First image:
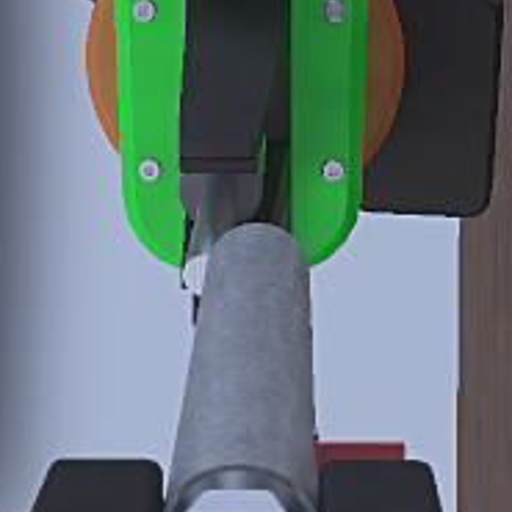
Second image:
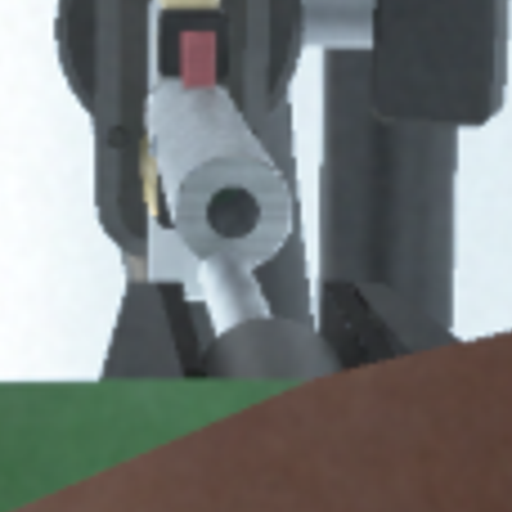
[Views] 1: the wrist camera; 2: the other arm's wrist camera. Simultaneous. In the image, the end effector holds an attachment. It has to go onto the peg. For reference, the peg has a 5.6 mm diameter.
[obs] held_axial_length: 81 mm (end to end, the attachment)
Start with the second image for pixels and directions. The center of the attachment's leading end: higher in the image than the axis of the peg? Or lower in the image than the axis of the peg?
higher
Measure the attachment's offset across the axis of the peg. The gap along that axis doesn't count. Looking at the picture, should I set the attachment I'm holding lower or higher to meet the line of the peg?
lower
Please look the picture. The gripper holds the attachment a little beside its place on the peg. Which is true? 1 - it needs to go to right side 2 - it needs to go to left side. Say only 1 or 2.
2
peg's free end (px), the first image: (204, 275)
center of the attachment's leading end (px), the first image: (257, 272)
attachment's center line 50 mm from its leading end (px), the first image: (246, 438)
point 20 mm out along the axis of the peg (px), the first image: (194, 330)
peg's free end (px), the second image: (225, 275)
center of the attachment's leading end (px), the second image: (233, 212)
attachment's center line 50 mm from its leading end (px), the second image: (199, 139)
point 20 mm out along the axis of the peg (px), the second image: (210, 236)
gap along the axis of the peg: 0.7 mm
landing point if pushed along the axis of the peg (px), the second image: (233, 214)
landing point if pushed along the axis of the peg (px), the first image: (257, 270)
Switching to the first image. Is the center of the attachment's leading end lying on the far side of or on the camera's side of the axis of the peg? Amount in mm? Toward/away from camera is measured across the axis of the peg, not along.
camera's side, 1.6 mm
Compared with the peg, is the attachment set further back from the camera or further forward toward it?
Further forward
